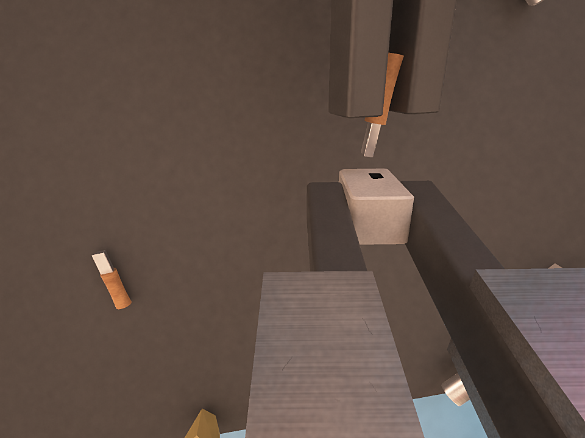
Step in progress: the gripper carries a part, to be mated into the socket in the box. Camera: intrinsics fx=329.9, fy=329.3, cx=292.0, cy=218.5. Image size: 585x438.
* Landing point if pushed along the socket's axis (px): [365, 173]
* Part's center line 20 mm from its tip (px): [381, 96]
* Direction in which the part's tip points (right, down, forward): [-0.15, 0.90, 0.41]

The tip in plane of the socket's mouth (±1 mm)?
No
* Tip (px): [366, 155]
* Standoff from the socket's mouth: 6.9 mm
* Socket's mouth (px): [376, 175]

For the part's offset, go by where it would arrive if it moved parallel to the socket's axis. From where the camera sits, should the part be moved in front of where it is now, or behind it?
in front
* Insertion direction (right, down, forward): [0.02, 0.91, 0.41]

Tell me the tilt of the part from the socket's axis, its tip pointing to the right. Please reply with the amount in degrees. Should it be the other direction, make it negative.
-9

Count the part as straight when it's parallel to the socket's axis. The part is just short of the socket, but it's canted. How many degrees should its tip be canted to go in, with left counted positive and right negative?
-9°
